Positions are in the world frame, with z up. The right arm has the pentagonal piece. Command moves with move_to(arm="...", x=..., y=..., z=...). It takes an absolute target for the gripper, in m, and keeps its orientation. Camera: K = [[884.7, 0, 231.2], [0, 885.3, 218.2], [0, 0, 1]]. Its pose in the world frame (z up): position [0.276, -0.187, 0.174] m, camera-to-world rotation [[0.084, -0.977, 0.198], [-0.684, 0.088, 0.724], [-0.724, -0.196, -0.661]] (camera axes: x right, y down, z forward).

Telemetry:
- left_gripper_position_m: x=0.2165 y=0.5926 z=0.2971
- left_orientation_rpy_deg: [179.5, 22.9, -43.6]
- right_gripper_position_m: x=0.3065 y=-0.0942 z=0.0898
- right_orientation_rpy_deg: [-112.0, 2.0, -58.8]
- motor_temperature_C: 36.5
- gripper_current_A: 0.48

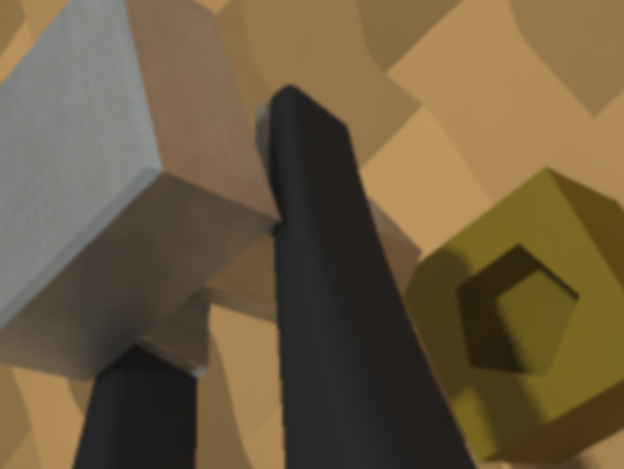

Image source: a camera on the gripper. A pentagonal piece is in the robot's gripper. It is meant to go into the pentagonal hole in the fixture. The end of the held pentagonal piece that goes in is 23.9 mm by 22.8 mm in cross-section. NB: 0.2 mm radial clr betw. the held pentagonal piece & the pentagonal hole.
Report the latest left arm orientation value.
[179.5, 22.9, -43.6]

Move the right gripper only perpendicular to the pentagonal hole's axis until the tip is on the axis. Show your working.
Now at x=0.3065 y=-0.0942 z=0.0898
Move by x=-0.0015 y=-0.0058 z=0.0000
x: 0.3065 - 0.0015 = 0.3050
y: -0.0942 - 0.0058 = -0.1000
z: 0.0898 + 0.0000 = 0.0898
=> move_to(arm="right", x=0.3050, y=-0.1000, z=0.0898)
